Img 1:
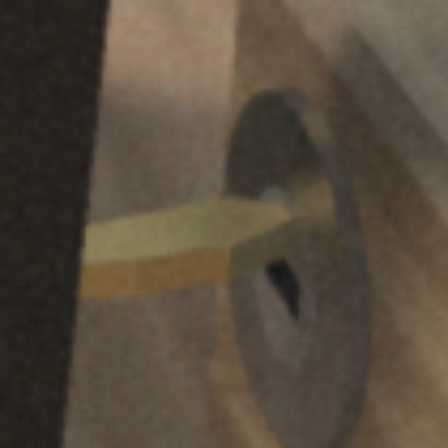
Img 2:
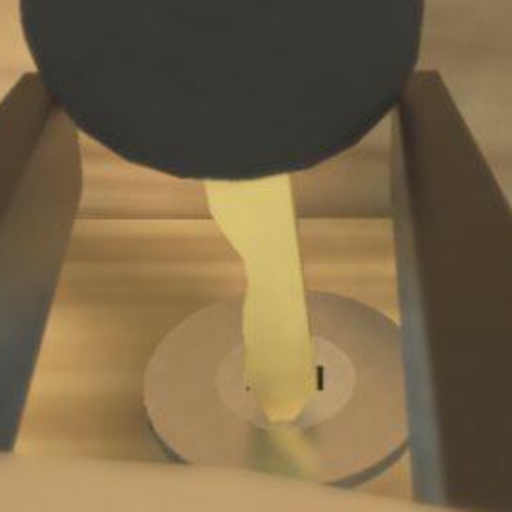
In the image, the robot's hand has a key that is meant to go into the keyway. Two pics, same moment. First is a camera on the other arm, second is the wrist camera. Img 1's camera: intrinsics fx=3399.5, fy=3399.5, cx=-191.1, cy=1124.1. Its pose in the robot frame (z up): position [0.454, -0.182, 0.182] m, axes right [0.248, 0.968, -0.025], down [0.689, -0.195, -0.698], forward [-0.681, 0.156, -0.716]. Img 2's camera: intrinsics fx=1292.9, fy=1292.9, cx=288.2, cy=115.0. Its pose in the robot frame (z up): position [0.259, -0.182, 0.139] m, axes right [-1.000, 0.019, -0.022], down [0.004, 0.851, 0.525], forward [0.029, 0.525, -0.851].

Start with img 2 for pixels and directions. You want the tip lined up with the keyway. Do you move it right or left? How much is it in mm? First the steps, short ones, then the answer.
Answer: Tip at [282, 408], keyway at [285, 378]
Gap along the axis ≈ 0.2 mm
Pushed straight in, it lands at [282, 410]
Its miss has a component of 3.7 px left
Scale that way ≈ 11.51 px/mm
Offset = 3.7 / 11.51 = 0.3 mm
=> right, 0.3 mm
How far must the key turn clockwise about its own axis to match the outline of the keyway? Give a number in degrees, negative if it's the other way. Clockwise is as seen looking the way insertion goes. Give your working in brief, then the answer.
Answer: Across its tip, its midline runs from [271, 409] to [293, 408]
Matched to the keyway, that would run from [271, 409] to [293, 408]
So it's rolled about 0°
=> 0
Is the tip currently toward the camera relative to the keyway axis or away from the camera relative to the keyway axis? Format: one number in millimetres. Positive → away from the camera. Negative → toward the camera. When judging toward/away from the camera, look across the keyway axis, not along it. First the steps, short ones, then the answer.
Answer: Img 2: tip at [282, 408], keyway at [285, 378]
Img 1: tip at [284, 229], keyway at [283, 278]
Let g be the gap along the axis, d the offset away from img 2's camera, and s the offset to the right in img 2
s ≈ -0.3 mm
In img 2 it looks -2.5 mm out along the axis: 0.73 g + 0.68 d = -2.5
In img 1 it looks -3.2 mm across the axis (down is positive): 0.86 d - 0.52 s = -3.2
Solving: g = 0.2 mm, d = -3.9 mm
=> -3.9
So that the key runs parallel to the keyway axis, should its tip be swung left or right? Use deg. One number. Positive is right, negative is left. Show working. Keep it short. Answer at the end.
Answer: Tip at [282, 408]
30 mm back along its center line: [238, 110]
If it were straight, that would be at [274, 109]
The difference has a component of 35.3 px left
At about 13.64 px/mm, that's 35.3 / 13.64 = 2.6 mm
Its back end leans asin(2.6 / 30) = 5° that way, so its tip points right
=> -5
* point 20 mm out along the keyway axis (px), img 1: [4, 324]
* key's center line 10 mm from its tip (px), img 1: [149, 258]
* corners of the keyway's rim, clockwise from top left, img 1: [268, 232], [301, 283], [298, 324], [264, 273]
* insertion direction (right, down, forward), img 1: [0.97, -0.19, 0.16]
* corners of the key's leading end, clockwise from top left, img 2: [272, 397], [294, 396], [293, 419], [271, 421]
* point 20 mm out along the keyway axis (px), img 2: [280, 192]
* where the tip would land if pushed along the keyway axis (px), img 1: [288, 228]
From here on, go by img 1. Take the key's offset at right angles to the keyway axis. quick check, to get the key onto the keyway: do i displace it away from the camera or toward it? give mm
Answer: away from the camera, 2.3 mm
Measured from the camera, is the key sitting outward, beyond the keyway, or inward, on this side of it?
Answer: Inward
